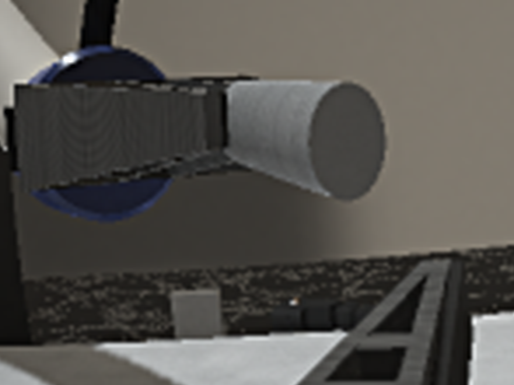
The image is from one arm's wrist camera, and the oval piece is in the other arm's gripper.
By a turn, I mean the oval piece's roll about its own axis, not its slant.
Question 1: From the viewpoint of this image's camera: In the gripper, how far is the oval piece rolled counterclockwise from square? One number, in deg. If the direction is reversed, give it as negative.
0
